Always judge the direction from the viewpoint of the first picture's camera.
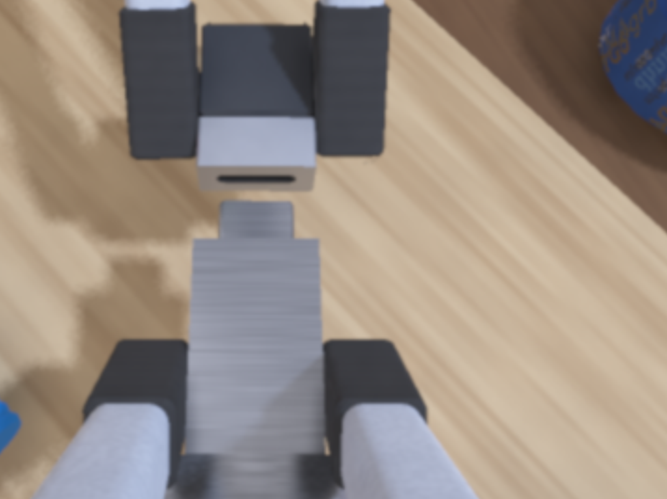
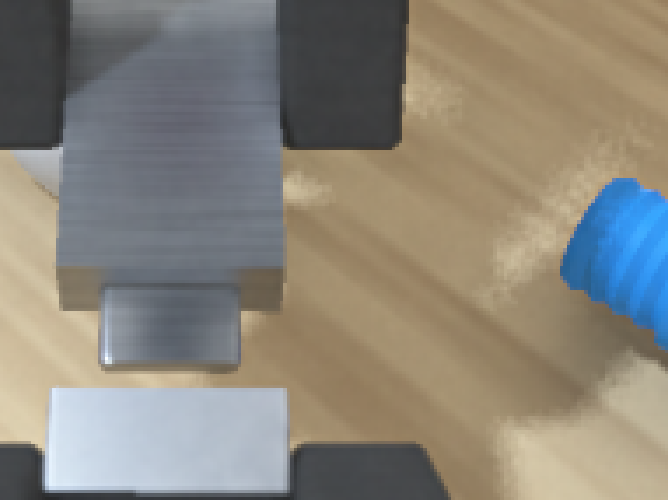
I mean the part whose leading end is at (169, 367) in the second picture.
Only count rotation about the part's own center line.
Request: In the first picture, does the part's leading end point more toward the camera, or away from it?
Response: Away
